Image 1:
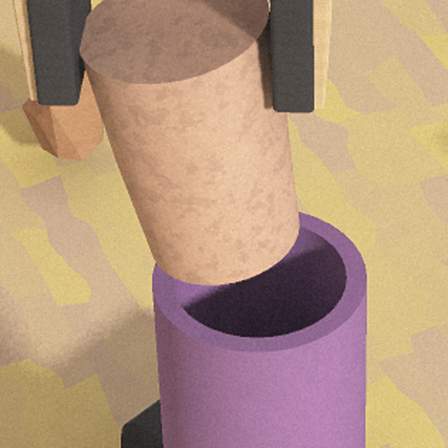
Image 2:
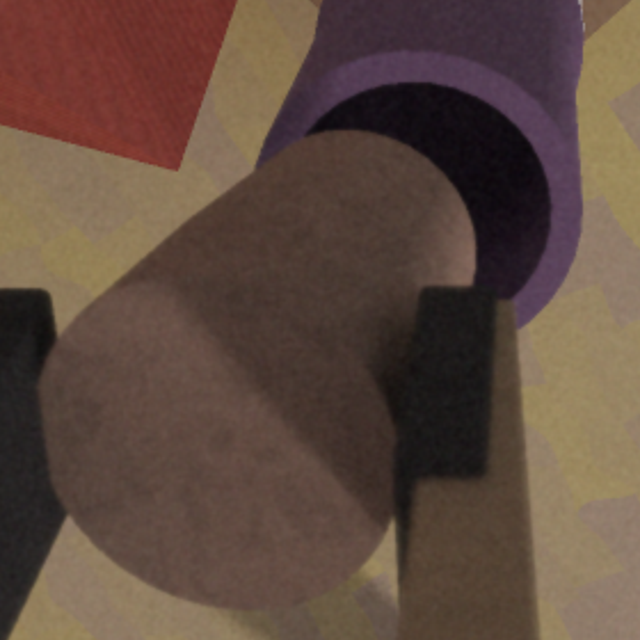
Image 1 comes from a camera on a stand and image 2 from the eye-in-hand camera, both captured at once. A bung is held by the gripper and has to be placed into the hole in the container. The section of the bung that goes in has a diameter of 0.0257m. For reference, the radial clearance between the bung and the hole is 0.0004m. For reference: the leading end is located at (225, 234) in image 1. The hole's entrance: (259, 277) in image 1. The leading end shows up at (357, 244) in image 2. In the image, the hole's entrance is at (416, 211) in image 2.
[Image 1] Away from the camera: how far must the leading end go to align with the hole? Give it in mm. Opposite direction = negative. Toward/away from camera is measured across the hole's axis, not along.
-0.5
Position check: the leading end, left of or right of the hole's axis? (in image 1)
left
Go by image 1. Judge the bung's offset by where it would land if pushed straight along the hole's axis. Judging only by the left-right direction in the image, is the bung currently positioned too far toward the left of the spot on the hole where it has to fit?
Yes
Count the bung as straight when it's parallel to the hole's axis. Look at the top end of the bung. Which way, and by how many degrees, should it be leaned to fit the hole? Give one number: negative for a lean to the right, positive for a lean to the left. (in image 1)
-9°
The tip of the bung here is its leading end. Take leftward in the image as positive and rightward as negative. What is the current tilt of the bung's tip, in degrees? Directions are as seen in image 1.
-9°
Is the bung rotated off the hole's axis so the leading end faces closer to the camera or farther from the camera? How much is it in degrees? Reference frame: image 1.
1 degree closer
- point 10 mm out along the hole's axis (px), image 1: (257, 227)
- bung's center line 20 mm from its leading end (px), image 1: (199, 130)
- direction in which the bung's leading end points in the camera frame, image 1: [0.19, 0.76, 0.62]
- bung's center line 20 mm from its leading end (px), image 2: (294, 336)
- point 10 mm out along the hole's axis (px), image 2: (409, 250)
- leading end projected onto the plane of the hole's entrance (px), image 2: (366, 212)
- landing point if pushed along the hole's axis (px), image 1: (226, 276)
